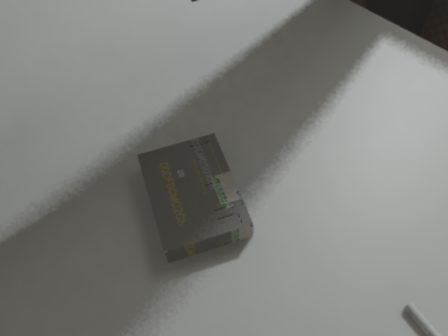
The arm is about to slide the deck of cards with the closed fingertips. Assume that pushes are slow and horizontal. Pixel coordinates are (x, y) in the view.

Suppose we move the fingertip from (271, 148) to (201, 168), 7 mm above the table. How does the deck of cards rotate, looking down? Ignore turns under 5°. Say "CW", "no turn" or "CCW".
CCW
